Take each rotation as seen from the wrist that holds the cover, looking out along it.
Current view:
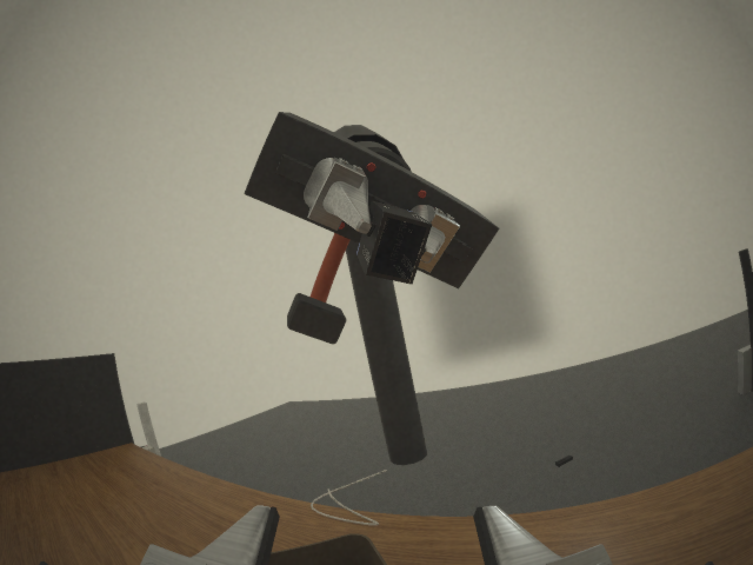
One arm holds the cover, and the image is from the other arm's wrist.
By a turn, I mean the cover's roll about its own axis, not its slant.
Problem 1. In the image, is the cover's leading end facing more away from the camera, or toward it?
Toward
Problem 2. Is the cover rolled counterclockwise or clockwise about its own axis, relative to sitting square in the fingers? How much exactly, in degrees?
Clockwise, 11°
